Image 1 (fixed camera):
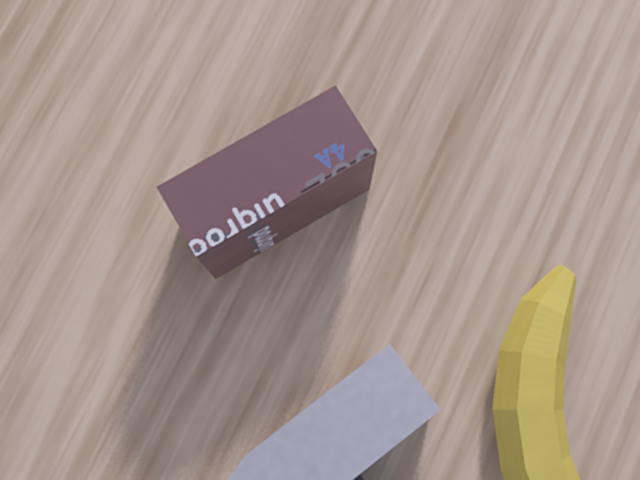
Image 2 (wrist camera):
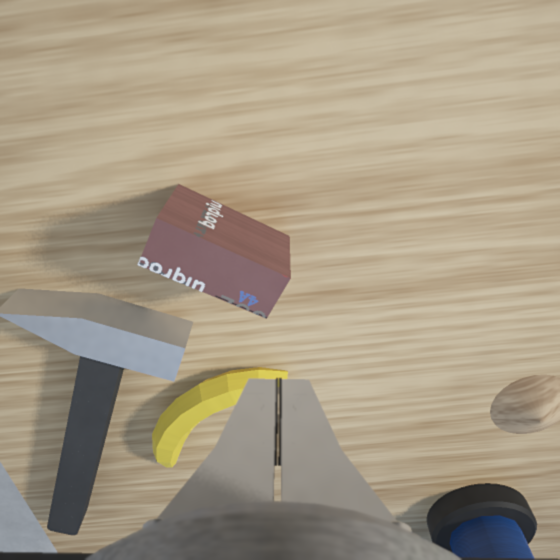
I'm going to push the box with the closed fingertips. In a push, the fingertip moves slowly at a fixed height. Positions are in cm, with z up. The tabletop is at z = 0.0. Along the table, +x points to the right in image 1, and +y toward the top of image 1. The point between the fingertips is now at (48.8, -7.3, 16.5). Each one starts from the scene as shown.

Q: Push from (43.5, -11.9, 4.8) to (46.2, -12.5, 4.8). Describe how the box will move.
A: It slides, and turns counterclockwise by about 15° (seen from above).

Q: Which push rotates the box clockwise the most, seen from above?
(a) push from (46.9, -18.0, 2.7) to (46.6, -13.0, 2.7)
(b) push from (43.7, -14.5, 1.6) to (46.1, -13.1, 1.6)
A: (a)
